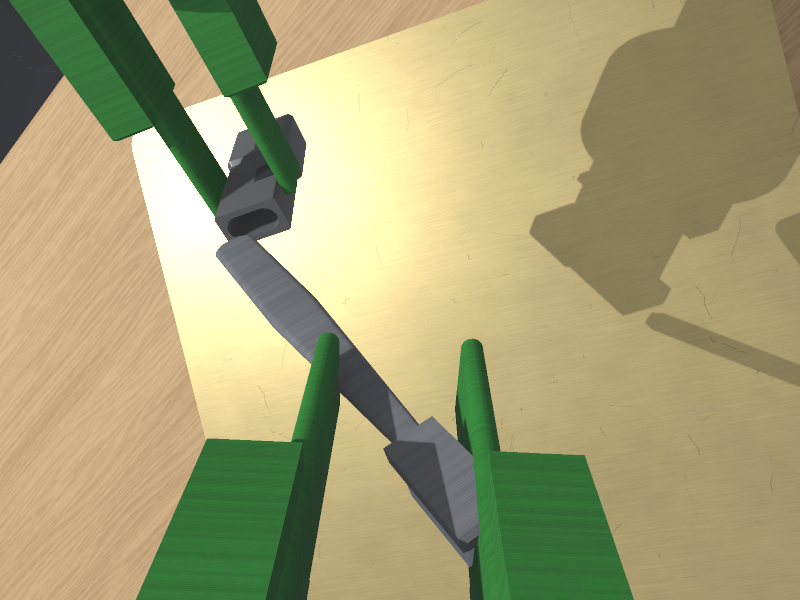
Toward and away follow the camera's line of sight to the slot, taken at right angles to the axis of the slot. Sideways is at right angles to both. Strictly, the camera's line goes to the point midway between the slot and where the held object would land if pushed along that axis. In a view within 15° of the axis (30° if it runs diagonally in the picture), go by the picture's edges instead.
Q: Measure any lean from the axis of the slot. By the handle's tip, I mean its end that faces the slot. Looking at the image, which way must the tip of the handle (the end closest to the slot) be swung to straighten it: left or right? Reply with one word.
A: right

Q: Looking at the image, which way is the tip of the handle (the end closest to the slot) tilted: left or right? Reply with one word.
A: left

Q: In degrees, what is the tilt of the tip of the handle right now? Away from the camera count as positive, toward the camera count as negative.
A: +23°

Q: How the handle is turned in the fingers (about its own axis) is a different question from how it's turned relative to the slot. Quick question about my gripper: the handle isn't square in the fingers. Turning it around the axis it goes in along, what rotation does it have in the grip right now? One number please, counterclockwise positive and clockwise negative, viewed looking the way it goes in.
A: 21°

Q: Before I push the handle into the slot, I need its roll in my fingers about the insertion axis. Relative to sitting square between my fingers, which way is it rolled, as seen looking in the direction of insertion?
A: Counterclockwise

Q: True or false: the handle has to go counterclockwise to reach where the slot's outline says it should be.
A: True.

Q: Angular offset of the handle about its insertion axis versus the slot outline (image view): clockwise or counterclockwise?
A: clockwise

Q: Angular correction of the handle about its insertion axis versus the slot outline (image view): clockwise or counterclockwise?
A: counterclockwise

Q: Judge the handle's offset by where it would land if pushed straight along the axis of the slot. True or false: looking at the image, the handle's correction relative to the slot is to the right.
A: True

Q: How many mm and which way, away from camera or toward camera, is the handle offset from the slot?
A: 4.0 mm away from the camera.

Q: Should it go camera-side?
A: Yes.

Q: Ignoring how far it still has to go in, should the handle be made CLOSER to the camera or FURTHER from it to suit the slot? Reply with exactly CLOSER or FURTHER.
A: CLOSER
